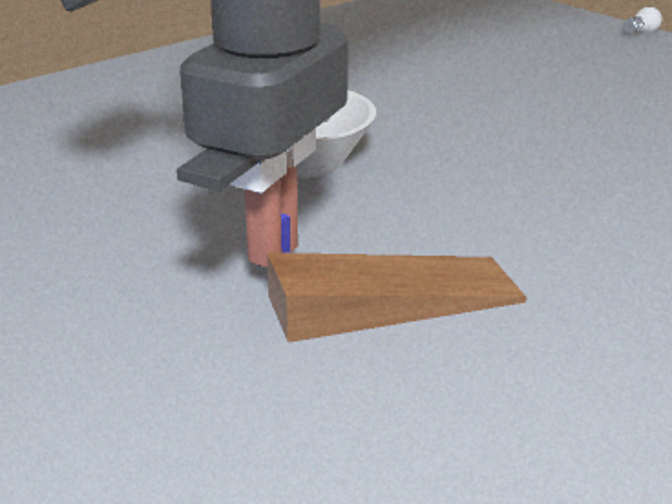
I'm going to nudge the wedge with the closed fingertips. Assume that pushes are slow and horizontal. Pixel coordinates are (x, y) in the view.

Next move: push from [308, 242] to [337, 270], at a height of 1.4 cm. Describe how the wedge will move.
It slides, and turns counterclockwise by about 15° (seen from above).
